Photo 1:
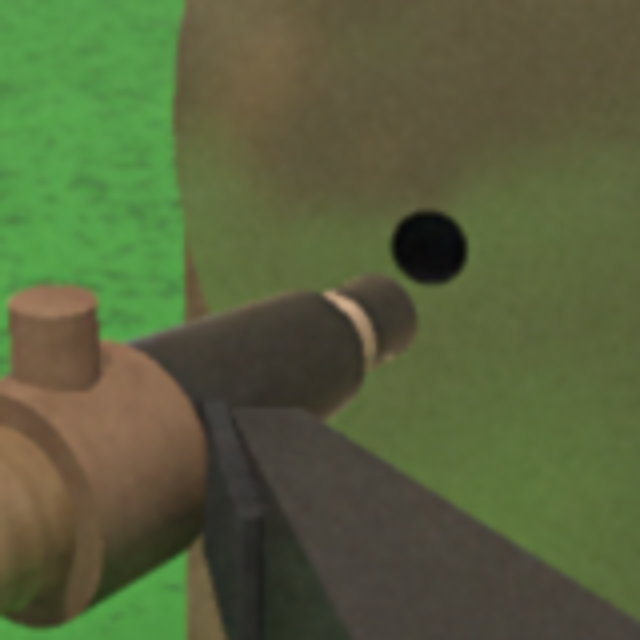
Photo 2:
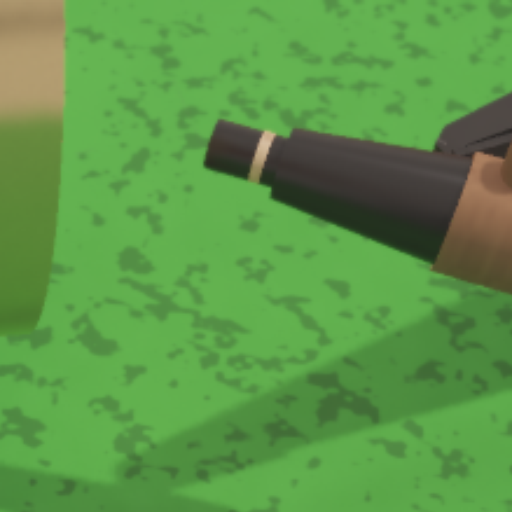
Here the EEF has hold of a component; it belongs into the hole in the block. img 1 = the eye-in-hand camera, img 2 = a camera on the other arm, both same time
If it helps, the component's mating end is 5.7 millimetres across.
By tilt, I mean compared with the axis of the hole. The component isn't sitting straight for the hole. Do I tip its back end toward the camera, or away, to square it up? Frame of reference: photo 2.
Away
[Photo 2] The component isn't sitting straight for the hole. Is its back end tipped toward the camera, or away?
Toward
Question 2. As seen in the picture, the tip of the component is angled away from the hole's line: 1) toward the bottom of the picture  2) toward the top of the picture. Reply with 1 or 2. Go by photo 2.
2
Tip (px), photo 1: (383, 313)
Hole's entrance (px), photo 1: (429, 247)
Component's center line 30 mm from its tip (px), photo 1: (102, 461)
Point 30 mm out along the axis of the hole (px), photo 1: (393, 363)
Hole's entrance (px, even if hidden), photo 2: (29, 153)
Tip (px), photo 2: (211, 143)
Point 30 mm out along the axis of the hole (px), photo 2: (285, 134)
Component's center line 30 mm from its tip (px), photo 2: (468, 216)
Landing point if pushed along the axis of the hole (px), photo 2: (31, 156)
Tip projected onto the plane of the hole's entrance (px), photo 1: (409, 238)
